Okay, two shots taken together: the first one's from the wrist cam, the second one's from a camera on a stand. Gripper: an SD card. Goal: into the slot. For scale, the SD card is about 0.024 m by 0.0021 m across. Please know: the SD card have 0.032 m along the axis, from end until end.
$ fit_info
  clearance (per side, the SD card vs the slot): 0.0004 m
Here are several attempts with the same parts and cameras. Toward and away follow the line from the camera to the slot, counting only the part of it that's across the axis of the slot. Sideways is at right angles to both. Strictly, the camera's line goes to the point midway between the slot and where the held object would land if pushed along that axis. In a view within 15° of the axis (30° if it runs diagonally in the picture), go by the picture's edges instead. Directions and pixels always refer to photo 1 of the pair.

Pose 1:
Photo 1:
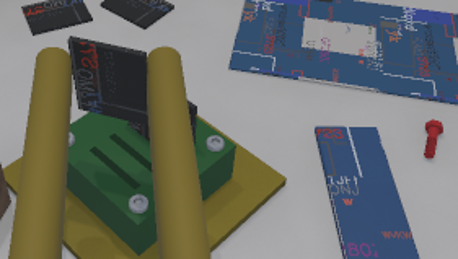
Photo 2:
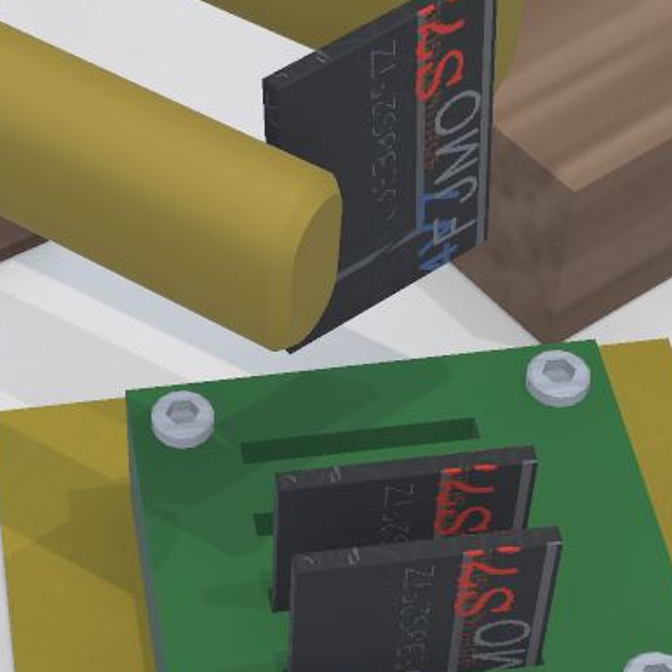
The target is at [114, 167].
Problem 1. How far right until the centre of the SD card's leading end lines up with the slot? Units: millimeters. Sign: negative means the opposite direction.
-1.0
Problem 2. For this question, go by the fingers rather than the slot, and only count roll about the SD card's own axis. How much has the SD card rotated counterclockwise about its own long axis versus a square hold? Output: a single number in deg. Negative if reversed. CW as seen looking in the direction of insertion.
-21

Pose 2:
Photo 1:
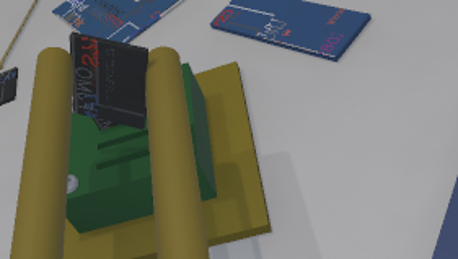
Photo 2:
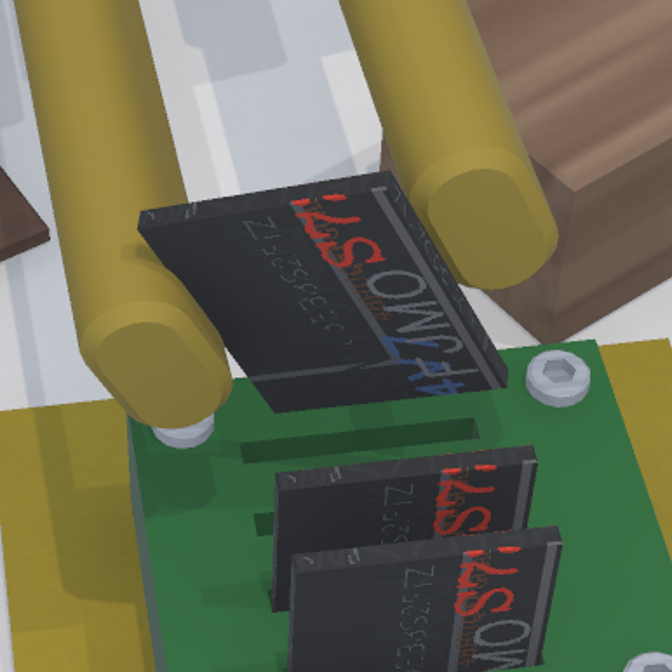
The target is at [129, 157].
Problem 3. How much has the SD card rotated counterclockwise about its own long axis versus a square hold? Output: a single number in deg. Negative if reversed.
-21

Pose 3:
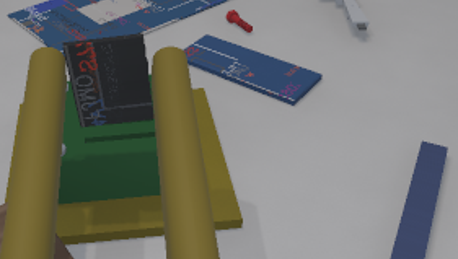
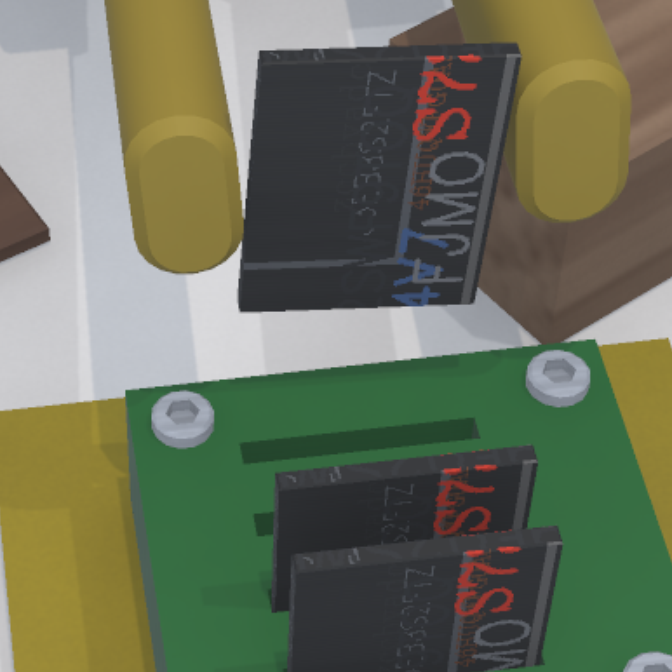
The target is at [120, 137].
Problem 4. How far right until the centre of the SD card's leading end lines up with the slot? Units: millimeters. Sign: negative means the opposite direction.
0.5
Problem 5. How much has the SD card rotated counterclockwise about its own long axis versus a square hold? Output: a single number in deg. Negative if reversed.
0

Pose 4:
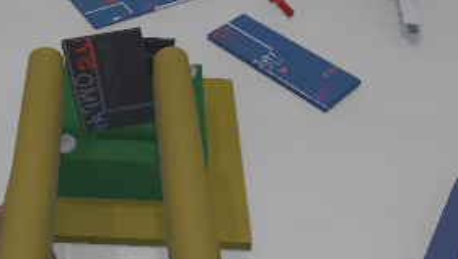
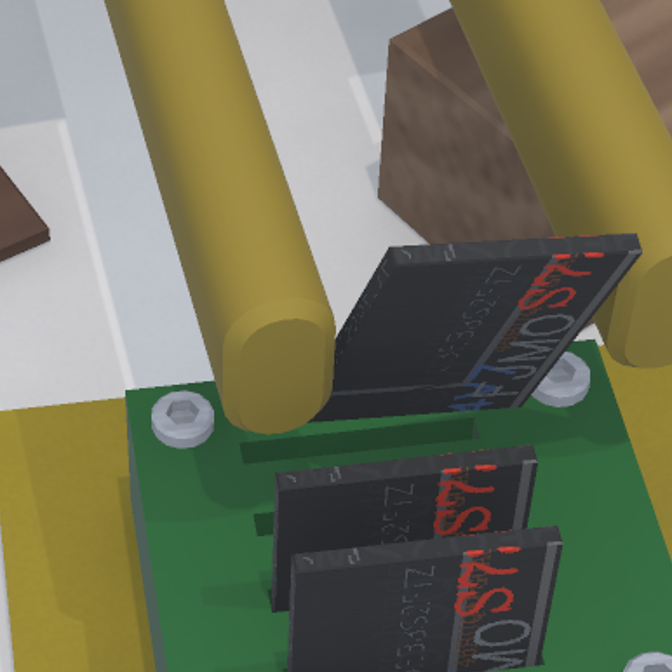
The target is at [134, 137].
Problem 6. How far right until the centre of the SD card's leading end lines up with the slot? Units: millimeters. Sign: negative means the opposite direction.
4.9
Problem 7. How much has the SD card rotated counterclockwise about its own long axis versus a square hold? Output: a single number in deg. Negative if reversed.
-1

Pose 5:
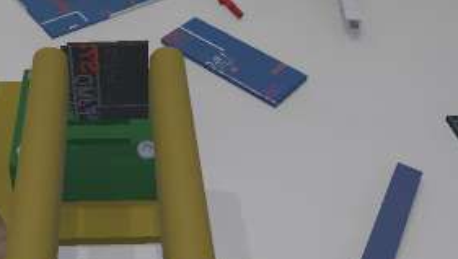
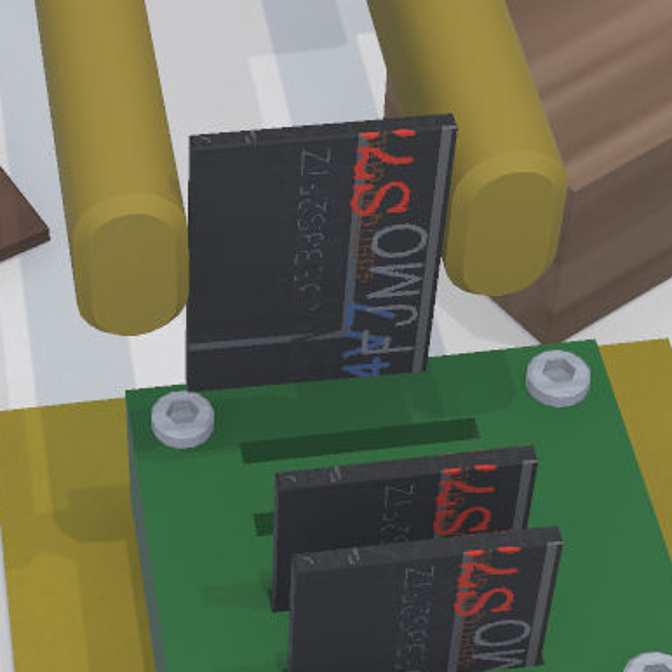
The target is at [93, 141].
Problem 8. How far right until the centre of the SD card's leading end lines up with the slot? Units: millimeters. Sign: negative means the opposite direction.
-6.0
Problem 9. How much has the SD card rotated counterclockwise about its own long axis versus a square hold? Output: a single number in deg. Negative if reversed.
0

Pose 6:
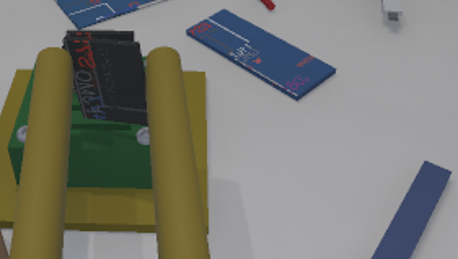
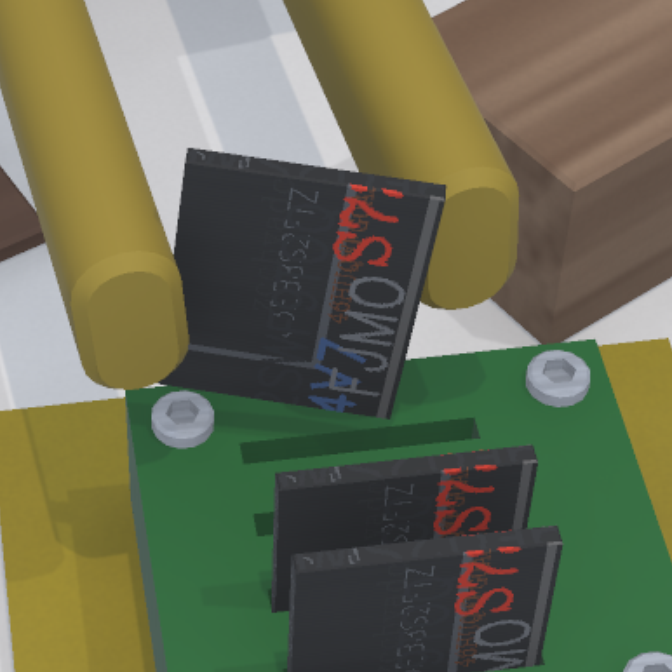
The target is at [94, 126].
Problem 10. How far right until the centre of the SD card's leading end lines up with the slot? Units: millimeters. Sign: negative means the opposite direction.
-8.0
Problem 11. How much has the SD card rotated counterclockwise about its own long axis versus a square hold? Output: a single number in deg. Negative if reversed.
-21
